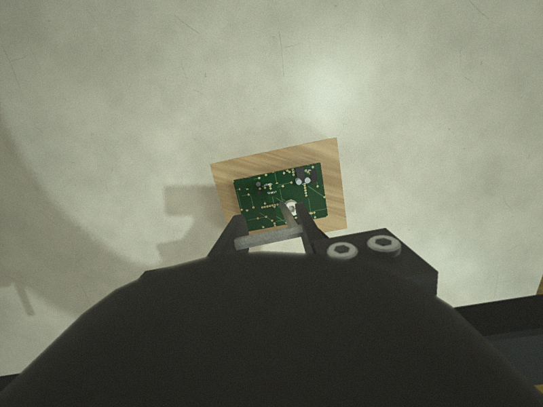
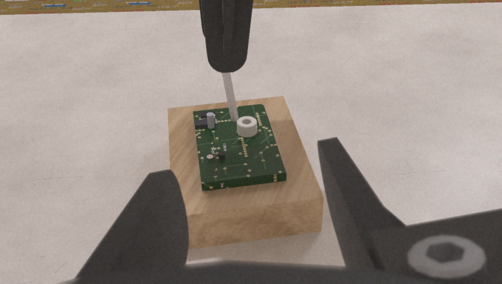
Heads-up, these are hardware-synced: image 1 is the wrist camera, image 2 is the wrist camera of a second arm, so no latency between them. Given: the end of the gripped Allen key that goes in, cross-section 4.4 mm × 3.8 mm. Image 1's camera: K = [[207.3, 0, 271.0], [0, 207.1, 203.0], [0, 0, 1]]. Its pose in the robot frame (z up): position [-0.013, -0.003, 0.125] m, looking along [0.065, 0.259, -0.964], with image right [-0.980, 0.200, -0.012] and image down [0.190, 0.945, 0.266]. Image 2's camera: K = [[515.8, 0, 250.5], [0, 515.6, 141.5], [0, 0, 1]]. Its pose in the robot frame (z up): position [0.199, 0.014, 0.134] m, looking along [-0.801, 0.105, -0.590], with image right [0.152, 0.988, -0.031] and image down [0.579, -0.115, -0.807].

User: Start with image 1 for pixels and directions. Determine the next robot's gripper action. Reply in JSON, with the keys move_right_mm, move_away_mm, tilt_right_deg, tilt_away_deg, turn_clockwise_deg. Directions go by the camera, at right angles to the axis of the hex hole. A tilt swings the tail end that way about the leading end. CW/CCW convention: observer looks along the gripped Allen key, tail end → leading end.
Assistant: {"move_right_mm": 5.5, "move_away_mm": 6.6, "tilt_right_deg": -4, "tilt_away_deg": 6, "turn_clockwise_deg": 0}
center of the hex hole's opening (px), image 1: (291, 209)
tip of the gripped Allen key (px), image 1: (282, 204)
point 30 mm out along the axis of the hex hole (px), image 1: (296, 225)
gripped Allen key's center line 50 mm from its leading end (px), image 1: (291, 222)
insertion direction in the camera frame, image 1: [0.01, -0.27, 0.96]
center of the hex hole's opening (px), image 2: (246, 121)
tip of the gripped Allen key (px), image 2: (234, 119)
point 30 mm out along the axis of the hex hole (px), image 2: (244, 68)
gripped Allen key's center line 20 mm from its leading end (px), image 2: (227, 83)
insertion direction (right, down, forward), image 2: [0.03, 0.81, 0.59]
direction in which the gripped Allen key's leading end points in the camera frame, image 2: [0.15, 0.83, 0.54]
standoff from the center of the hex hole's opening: 5.6 mm
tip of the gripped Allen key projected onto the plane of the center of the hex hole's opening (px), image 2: (235, 128)
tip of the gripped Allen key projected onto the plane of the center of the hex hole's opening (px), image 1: (281, 201)
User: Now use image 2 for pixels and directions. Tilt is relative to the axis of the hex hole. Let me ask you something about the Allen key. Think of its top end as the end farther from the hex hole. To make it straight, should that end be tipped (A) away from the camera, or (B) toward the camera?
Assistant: B
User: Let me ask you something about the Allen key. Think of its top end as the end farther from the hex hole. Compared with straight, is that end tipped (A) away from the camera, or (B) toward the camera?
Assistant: A
